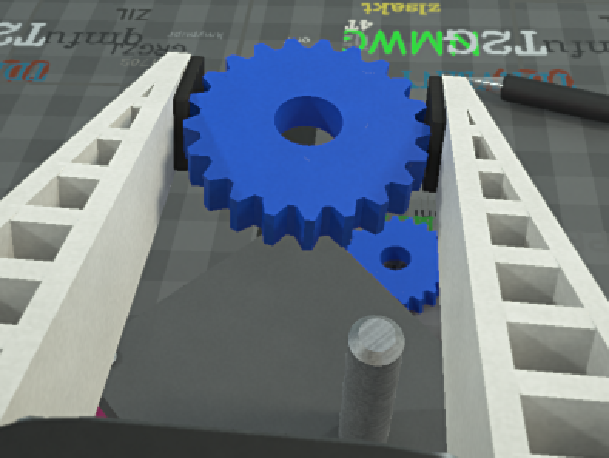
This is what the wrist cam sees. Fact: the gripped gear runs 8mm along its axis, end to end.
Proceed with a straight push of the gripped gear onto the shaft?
Not yet. Shift the gripped gear 16.3 mm right and 7.1 mm closer to the camera. Then slide it straight on.
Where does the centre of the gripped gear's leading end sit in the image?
(306, 150)
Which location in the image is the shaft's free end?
(377, 334)
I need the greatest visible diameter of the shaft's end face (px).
37
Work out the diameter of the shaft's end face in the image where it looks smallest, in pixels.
33
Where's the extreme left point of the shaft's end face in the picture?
(358, 332)
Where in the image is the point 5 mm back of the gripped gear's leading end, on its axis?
(307, 131)
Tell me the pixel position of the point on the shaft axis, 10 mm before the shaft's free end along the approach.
(381, 306)
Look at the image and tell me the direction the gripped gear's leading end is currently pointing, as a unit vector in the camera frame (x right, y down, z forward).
[-0.08, 0.74, 0.67]
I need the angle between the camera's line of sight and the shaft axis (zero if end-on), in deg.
31
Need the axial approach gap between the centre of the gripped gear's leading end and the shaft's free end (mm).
45.3
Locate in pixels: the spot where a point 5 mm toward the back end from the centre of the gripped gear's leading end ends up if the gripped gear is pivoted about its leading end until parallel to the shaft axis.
(307, 131)
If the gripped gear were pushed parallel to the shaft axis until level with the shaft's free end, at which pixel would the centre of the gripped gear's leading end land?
(300, 296)
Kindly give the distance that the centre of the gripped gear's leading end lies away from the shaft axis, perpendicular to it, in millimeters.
17.8
